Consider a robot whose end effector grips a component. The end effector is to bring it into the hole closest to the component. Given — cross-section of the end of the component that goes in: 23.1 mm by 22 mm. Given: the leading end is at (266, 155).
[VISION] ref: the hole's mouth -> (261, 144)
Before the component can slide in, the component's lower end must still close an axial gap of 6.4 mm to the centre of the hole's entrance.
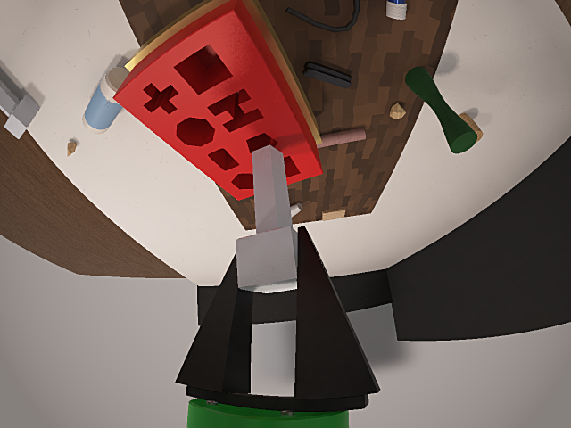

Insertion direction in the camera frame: [-0.11, -0.89, 0.44]
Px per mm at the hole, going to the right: 1.3
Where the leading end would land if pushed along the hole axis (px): (266, 149)
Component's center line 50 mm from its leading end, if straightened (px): (271, 215)
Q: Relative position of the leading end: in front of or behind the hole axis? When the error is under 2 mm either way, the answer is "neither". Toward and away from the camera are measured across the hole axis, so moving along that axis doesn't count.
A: Behind
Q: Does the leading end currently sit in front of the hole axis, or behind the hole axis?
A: Behind
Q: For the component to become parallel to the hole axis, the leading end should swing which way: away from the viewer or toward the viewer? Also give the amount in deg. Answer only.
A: 0°
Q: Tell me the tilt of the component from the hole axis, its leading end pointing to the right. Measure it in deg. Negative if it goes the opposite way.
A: 0
